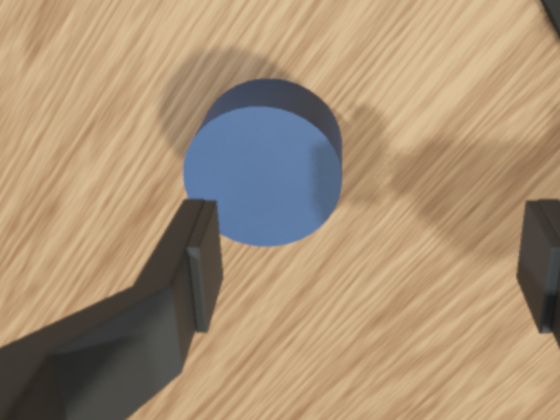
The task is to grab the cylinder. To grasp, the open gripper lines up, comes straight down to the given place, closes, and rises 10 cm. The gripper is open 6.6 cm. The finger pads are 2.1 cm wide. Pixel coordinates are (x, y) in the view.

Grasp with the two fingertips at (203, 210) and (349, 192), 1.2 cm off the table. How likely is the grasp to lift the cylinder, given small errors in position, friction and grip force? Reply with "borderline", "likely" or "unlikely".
borderline
